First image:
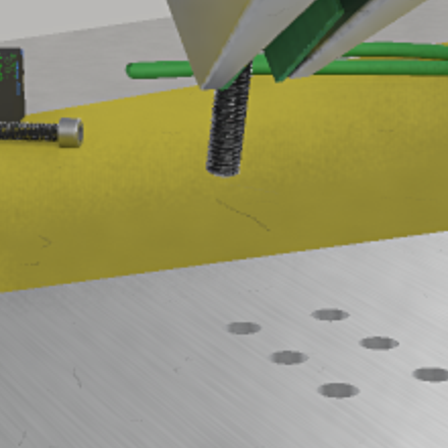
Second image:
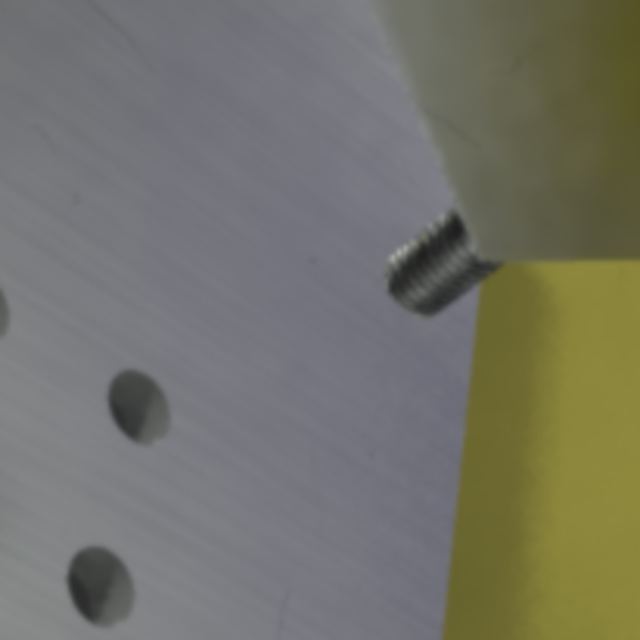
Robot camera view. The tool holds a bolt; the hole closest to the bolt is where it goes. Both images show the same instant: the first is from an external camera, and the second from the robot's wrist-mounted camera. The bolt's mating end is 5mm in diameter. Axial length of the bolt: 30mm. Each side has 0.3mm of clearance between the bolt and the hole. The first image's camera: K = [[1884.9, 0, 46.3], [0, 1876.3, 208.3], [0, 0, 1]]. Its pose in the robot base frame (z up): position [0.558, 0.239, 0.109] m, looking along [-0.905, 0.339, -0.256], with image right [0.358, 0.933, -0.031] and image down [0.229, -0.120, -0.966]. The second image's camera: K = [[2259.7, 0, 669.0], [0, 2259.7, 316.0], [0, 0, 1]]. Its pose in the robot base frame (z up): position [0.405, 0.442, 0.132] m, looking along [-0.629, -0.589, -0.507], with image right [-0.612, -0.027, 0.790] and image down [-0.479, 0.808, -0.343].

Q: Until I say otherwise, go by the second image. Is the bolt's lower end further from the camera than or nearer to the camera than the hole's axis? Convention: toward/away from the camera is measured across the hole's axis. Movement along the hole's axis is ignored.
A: Further
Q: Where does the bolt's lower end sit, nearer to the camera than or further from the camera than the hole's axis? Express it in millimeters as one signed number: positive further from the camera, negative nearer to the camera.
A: 3.0
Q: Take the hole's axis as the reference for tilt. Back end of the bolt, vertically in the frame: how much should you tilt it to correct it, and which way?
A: 9°, down
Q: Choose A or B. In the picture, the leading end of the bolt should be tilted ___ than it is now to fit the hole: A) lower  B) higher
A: B
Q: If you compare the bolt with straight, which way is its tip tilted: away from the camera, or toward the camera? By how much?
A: Away from the camera, 9 degrees
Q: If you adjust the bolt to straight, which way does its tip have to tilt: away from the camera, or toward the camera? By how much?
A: Toward the camera, 9 degrees
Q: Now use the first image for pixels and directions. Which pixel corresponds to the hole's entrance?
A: x=242, y=328
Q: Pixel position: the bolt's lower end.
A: x=222, y=170
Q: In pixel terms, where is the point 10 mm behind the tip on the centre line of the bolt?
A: x=230, y=106
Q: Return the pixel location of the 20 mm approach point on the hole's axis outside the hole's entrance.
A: x=241, y=194
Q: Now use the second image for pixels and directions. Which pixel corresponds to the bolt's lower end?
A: x=412, y=285
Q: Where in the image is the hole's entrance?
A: x=139, y=407
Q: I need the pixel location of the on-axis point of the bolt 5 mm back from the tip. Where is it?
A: x=457, y=251
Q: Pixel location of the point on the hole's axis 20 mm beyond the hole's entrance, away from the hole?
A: x=347, y=307
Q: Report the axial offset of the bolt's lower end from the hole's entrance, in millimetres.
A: 23.3 mm
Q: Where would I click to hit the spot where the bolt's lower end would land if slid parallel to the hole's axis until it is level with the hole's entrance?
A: x=170, y=401
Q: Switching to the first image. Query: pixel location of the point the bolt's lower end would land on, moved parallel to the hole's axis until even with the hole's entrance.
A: x=223, y=325
